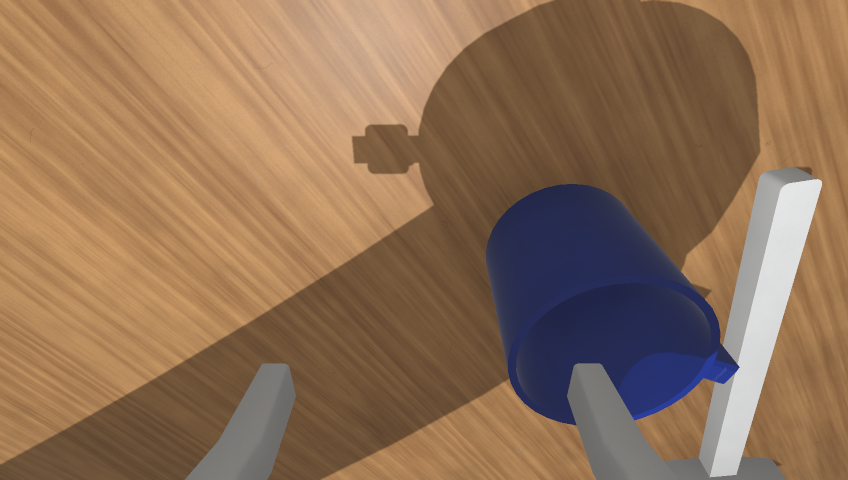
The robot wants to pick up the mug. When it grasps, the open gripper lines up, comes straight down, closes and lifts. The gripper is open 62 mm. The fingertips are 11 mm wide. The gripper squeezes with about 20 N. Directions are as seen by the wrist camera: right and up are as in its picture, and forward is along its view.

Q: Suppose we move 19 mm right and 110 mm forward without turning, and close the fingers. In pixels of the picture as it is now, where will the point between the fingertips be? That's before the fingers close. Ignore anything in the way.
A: [468, 307]

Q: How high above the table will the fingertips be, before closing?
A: 53 mm

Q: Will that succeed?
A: Yes
